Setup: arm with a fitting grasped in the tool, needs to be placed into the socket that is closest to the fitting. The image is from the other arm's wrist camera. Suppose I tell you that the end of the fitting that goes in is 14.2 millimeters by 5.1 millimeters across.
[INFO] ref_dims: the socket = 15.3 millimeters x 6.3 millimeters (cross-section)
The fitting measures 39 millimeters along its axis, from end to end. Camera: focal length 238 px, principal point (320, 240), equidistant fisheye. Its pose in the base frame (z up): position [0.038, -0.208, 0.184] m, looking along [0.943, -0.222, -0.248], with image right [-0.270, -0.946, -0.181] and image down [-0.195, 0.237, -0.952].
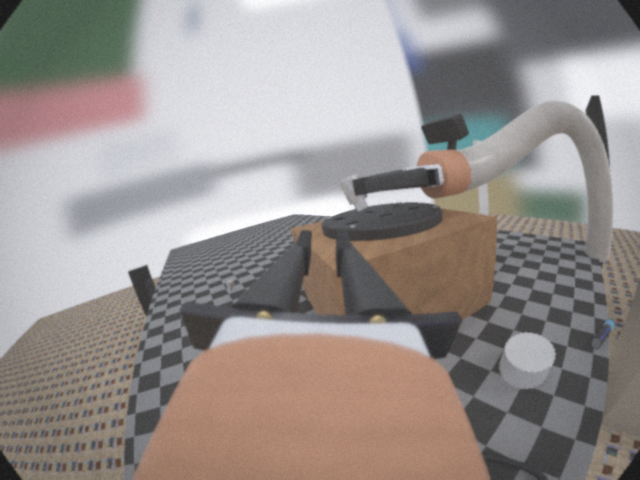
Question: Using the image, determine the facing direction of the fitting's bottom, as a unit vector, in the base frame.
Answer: [-0.09, -0.27, -0.96]
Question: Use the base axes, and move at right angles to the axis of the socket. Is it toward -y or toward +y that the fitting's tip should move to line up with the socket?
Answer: +y
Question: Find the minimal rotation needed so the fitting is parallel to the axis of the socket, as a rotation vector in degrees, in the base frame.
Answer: [16, -5, 0]
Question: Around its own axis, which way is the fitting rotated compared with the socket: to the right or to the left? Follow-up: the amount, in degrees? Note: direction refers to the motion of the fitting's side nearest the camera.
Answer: Can't tell exactly from this view: probably between 25° left and 13° right. A closer look or another angle would help.
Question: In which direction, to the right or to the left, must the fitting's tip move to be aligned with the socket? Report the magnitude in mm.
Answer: 14.2 mm left
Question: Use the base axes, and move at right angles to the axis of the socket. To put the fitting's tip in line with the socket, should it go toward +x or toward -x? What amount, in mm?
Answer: Unclear from this view: somewhere between 0.0 mm and 12.0 mm +x. A closer look or another angle would help.
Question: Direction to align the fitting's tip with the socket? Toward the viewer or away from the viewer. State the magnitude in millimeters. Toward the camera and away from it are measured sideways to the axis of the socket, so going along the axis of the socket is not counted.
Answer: Unclear from this view: somewhere between 20.0 mm toward and 3.0 mm away. I'd look again from closer, or from another side.
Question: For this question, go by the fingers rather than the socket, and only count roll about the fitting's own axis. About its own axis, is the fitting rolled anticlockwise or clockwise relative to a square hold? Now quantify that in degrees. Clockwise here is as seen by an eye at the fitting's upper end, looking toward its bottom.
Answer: Unclear from this view: somewhere between 12° clockwise and 26° anticlockwise. A closer look or another angle would help.
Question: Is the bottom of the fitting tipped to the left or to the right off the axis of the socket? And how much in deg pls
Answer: 16° right
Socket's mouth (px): (352, 222)
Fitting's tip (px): (362, 209)
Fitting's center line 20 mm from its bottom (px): (355, 193)
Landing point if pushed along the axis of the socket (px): (364, 220)
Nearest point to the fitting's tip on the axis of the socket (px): (350, 211)
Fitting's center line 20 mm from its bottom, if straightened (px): (359, 191)
